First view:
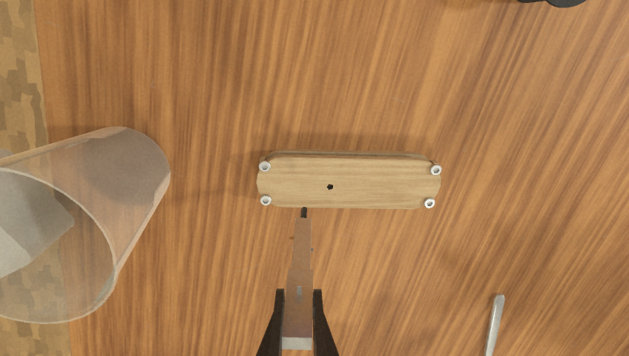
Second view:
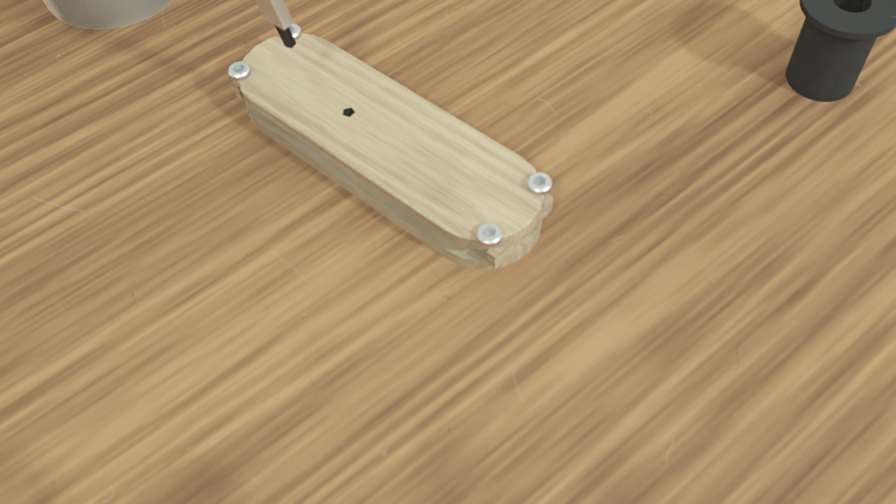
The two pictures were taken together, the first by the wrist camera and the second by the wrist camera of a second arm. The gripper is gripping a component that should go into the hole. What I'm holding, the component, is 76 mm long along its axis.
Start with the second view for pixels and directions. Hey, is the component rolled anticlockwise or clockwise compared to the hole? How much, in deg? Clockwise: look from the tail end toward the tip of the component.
Hard to tell from this view: somewhere between 8 degrees clockwise and 20 degrees anticlockwise. I'd look again from closer, or from another side.
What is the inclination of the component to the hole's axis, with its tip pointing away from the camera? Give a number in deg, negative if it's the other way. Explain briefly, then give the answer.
Tip at [291, 44]
10 mm back along its center line: [279, 20]
If it were straight, that would be at [284, 17]
The difference has a component of 1.6 px nearer to the camera
At about 2.43 px/mm, that's 1.6 / 2.43 = 0.7 mm
Its tail end leans asin(0.7 / 10) = 4° that way, so its tip points further from the camera
So: 4
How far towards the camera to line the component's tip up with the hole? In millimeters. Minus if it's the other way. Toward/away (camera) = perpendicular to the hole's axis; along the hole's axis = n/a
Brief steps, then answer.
The second view: tip at [291, 44], hole at [348, 112]
The first view: tip at [304, 208], hole at [330, 186]
Let g be the gap along the axis, d the offset away from the second view's camera, and s the offset to the right in the second view
s ≈ -11.7 mm
In the second view it looks 21.4 mm out along the axis: 0.7 g + 0.72 d + 0.02 s = 21.4
In the first view it looks 9.3 mm out along the axis: 0.44 g - 0.66 d - 0.61 s = 9.3
Solving: g = 20.3 mm, d = 10.3 mm
So: 10.3
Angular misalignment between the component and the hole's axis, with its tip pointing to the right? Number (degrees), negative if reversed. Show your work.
Tip at [291, 44]
10 mm back along its center line: [279, 20]
If it were straight, that would be at [284, 17]
The difference has a component of 5.4 px to the left
At about 3.7 px/mm, that's 5.4 / 3.7 = 1.5 mm
Its tail end leans asin(1.5 / 10) = 9° that way, so its tip points to the right
So: 9
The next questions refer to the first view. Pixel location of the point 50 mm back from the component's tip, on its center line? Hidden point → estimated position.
[300, 283]
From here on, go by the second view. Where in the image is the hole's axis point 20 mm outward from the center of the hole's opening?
[338, 62]
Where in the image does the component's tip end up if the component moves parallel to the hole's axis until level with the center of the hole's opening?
[304, 96]
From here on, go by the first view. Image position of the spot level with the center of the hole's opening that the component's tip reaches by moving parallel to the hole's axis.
[304, 191]
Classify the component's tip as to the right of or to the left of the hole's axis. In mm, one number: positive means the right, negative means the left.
-15.5
